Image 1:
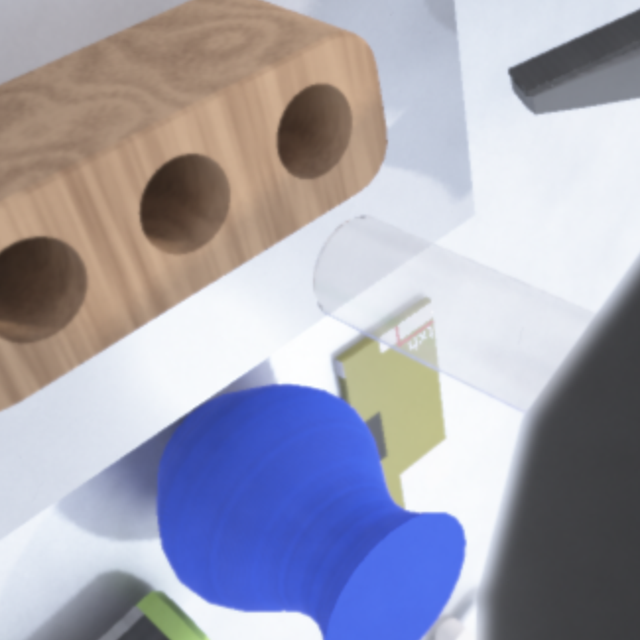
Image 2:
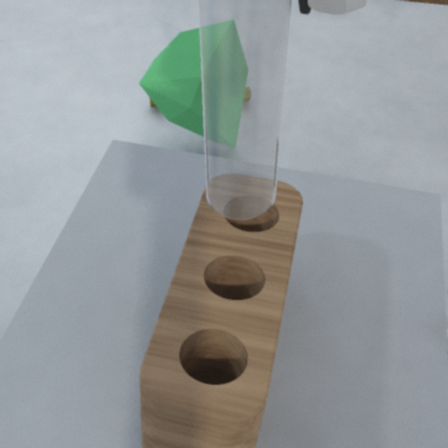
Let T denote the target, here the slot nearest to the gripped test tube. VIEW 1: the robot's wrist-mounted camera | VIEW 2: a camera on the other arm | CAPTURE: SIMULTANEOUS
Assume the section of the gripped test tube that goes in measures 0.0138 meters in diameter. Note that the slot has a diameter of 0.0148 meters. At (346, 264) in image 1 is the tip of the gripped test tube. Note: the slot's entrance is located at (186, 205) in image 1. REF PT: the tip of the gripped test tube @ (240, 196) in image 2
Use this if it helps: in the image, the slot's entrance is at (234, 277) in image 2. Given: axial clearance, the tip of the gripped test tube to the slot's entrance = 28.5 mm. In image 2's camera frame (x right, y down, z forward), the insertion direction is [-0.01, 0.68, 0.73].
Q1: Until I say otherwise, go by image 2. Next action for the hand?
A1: Swing the gripped test tube's tail end 4° to the right and 7° further from the camera, pivoting on its tip. Move the gripped test tube 0.9 mm to the right and 4.7 mm further from the camera. Then slide it straight in.
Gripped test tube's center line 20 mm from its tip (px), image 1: (473, 323)
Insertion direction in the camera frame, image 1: [-0.72, -0.43, 0.54]
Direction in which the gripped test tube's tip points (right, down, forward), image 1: [-0.81, -0.40, 0.44]
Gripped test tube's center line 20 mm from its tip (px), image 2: (242, 117)
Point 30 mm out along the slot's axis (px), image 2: (247, 177)
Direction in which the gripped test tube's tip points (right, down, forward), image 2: [0.08, 0.61, 0.79]
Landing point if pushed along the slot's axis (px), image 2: (228, 290)
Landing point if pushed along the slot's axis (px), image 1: (214, 192)
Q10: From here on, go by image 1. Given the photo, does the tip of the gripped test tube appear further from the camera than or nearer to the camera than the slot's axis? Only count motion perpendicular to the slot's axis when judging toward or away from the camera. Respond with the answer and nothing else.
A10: Further
